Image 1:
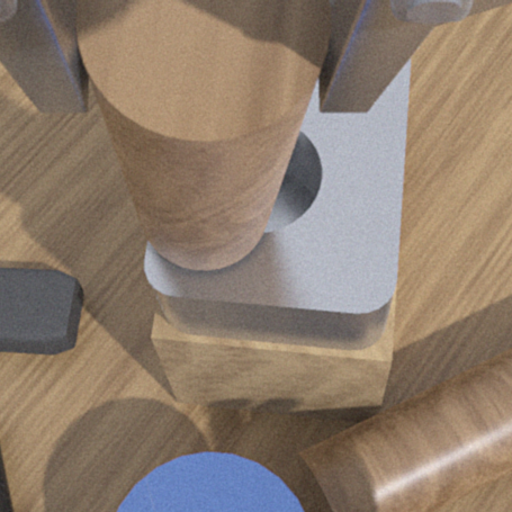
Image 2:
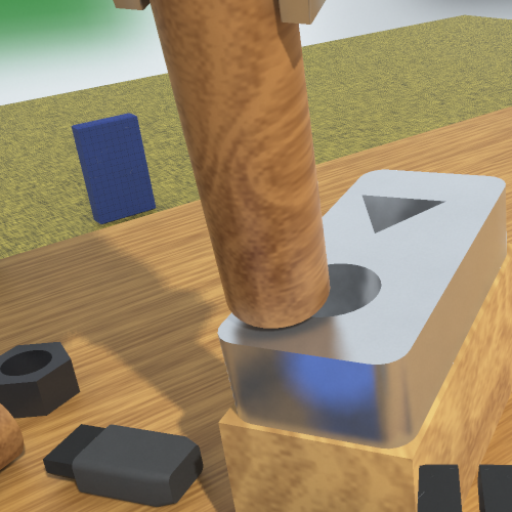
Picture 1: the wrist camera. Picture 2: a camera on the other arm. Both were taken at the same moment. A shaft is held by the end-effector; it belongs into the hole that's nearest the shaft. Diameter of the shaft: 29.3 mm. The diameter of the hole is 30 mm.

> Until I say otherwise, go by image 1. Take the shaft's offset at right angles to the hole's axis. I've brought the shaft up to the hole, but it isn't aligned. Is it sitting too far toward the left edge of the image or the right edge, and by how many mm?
The left edge, 13 mm
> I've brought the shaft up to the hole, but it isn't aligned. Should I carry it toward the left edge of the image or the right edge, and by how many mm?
The right edge, 13 mm
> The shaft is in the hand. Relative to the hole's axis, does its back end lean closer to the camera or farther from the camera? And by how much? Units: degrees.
closer, 14 deg
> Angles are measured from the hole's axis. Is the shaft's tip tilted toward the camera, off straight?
No.
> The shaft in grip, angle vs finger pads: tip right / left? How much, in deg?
0 deg
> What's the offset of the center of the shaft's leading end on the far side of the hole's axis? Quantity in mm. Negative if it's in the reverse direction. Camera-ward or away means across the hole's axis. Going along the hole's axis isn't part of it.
-8
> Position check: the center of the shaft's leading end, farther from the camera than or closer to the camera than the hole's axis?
closer
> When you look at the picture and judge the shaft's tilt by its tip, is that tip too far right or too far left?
The tip is too far left.
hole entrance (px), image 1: [256, 173]
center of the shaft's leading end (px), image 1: [203, 205]
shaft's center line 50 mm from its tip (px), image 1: [203, 138]
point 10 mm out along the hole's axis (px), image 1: [254, 152]
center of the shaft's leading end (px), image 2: [278, 289]
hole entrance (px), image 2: [330, 289]
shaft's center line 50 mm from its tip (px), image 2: [250, 141]
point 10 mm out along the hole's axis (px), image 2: [325, 259]
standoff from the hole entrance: 5 mm
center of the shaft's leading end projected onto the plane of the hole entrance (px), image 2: [281, 305]
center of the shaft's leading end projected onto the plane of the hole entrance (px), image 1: [206, 215]
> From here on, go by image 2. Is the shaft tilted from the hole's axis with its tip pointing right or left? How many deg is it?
left, 1 deg
